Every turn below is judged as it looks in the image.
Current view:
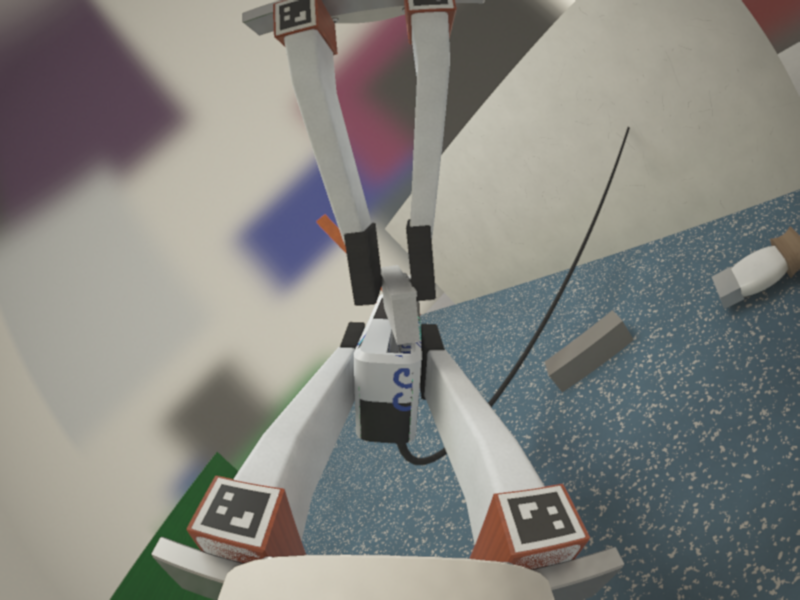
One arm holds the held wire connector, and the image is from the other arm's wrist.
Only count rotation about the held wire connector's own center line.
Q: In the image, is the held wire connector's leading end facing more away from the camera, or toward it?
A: Away
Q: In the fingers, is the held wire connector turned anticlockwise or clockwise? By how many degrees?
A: Anticlockwise, 12°
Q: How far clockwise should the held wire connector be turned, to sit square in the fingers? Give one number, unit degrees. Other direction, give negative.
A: 12
